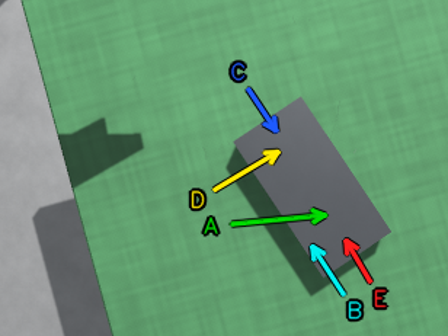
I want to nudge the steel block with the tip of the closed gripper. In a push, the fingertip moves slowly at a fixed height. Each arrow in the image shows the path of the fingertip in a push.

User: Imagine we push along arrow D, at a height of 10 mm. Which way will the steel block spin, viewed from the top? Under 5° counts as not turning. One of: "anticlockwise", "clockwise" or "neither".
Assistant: clockwise
